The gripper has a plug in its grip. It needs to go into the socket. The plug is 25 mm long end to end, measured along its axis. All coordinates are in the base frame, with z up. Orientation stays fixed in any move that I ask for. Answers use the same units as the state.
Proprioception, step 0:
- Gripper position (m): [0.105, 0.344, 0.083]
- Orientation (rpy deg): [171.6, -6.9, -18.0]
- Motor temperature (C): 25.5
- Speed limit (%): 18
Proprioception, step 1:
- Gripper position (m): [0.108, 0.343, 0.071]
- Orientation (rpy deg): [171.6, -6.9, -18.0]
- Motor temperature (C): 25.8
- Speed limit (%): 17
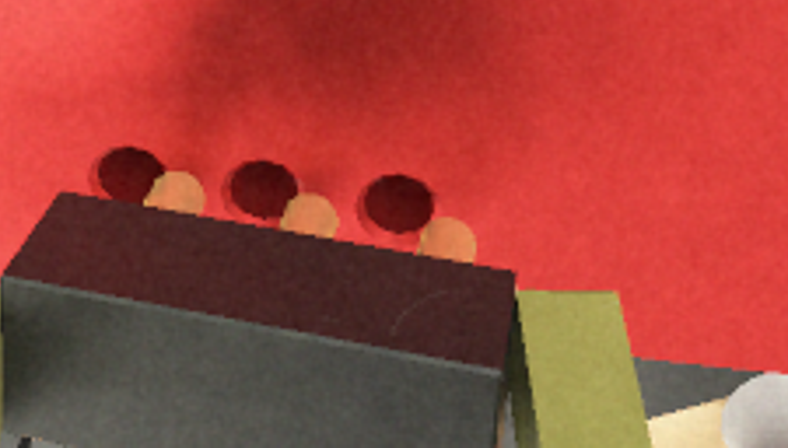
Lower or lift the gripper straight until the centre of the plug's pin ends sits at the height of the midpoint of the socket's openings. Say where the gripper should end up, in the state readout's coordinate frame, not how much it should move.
[0.108, 0.343, 0.069]
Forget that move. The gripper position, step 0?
[0.105, 0.344, 0.083]
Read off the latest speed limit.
17%
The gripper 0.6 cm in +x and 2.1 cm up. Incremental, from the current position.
[0.006, 0.000, 0.021]
